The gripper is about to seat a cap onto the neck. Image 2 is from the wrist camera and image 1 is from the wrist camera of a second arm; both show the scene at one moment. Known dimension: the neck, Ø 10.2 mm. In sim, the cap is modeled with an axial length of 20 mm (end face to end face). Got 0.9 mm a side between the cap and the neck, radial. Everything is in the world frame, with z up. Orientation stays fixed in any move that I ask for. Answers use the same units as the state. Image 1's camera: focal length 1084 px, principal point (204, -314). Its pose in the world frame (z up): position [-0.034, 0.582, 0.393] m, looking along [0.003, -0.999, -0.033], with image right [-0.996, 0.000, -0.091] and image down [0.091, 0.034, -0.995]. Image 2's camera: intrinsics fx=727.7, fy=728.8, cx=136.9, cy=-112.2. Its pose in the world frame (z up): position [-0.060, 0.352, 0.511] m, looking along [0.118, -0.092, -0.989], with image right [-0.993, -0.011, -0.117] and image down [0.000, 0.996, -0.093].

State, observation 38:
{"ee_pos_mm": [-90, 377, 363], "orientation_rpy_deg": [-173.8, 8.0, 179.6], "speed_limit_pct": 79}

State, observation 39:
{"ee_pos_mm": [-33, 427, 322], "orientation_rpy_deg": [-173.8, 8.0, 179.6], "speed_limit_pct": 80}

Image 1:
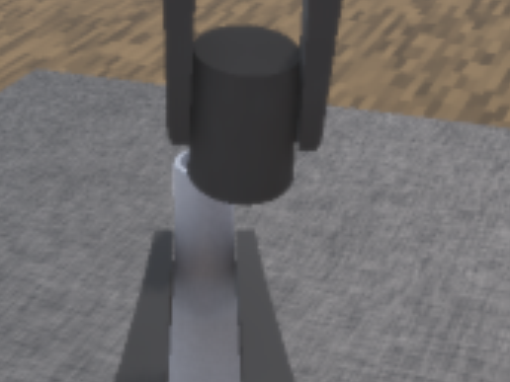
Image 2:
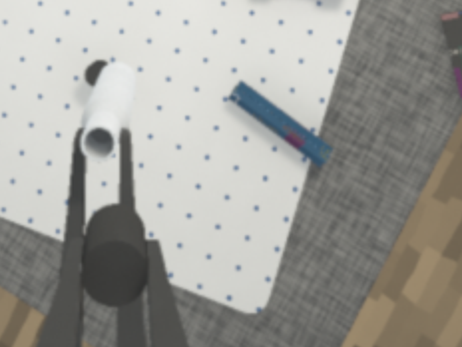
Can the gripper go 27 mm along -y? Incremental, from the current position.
[0, -27, 0]

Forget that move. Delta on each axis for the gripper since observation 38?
[57, 50, -41]
